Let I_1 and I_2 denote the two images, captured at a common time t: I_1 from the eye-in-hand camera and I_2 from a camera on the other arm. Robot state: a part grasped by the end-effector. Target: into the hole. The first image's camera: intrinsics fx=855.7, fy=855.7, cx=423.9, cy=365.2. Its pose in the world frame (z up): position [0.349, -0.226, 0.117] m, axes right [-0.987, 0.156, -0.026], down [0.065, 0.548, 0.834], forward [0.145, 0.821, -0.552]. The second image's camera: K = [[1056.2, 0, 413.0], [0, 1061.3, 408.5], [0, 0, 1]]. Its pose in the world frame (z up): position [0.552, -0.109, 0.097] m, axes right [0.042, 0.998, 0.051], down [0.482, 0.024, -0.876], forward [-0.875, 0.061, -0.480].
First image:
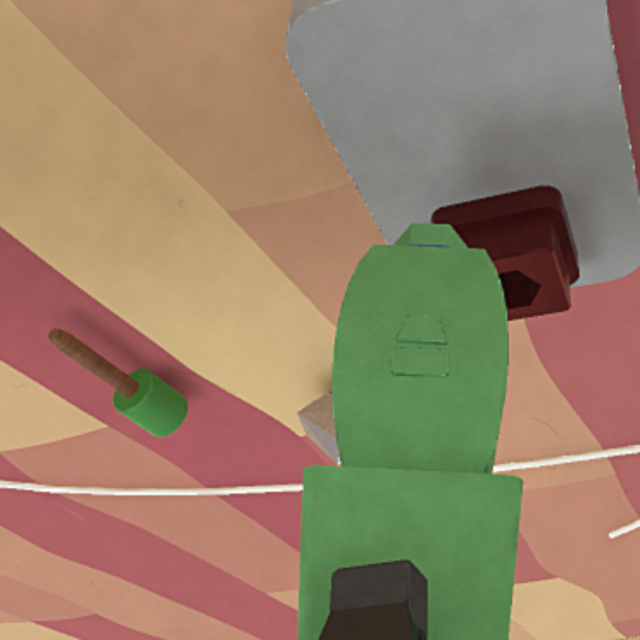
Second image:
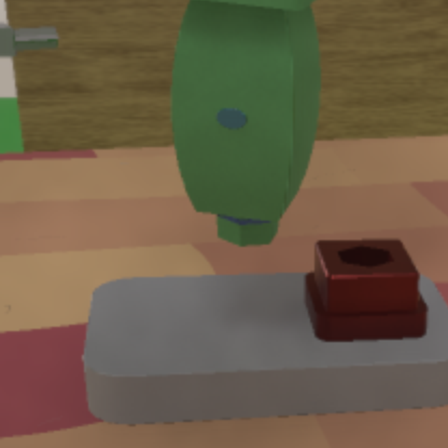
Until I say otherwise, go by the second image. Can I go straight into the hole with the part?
No. Tilt the part's back end 2.1° to the left and 2.1° further from the camera, pivoting on its tip. Twist it 18.6° anticlockwise, as seen from its back end. Move the part 2.2 cm to the right and 0.9 cm further from the camera. Then guide it straight in.
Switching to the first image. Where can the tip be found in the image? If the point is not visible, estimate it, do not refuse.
[430, 244]
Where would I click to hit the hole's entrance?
[507, 291]
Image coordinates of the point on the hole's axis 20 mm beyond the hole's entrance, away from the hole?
[511, 387]
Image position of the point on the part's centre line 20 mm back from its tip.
[423, 355]
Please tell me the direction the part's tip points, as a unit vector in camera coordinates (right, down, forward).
[0.05, -0.86, 0.51]
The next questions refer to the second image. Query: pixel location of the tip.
[247, 235]
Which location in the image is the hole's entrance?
[365, 256]
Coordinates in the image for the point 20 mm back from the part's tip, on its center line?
[249, 127]
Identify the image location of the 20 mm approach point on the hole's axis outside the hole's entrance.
[368, 155]
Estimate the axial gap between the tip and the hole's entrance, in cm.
0.7 cm
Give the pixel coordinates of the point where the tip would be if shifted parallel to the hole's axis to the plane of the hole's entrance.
[248, 272]
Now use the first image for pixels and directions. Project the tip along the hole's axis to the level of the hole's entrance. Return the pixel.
[431, 209]
